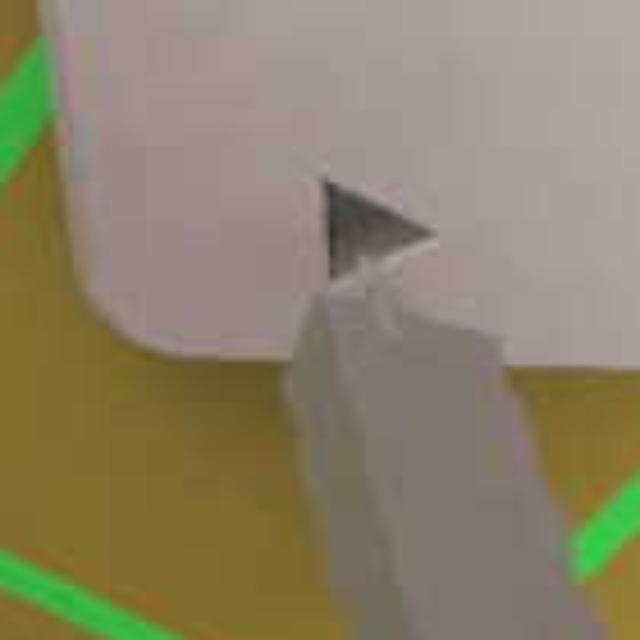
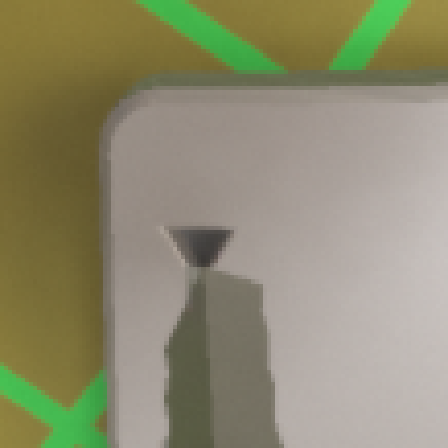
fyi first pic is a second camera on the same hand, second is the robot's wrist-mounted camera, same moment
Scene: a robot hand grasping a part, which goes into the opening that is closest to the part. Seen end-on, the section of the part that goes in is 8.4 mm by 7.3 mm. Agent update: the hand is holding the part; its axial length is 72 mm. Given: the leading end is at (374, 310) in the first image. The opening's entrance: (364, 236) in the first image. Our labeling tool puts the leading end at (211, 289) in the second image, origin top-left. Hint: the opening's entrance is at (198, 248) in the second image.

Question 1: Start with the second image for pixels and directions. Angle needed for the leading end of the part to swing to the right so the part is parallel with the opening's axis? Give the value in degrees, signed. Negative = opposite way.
9.9
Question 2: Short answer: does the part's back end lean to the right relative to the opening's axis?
Yes
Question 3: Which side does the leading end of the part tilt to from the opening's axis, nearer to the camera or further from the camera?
Nearer
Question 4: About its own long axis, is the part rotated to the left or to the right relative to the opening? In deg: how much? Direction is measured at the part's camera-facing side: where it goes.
22.4° right
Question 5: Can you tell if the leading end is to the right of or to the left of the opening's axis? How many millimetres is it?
2.8 mm right
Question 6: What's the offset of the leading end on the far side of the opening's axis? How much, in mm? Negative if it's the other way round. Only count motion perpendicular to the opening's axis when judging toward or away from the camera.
0.7
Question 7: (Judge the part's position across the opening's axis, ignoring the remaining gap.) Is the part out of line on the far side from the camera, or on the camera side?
On the far side from the camera, 0.7 mm.
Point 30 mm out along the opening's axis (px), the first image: (336, 535)
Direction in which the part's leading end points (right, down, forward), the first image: [-0.20, -0.65, 0.74]
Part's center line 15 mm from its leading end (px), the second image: (215, 361)
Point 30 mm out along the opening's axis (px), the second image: (171, 336)
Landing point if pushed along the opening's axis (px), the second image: (219, 258)
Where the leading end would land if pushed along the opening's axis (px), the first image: (383, 206)
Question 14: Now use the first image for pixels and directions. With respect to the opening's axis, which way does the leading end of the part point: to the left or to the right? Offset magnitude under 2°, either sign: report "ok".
Left
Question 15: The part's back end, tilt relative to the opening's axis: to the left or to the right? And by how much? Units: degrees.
11.7° right
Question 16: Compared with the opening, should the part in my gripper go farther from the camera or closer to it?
It should go farther from the camera.
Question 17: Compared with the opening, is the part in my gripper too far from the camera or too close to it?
It's too close to the camera.
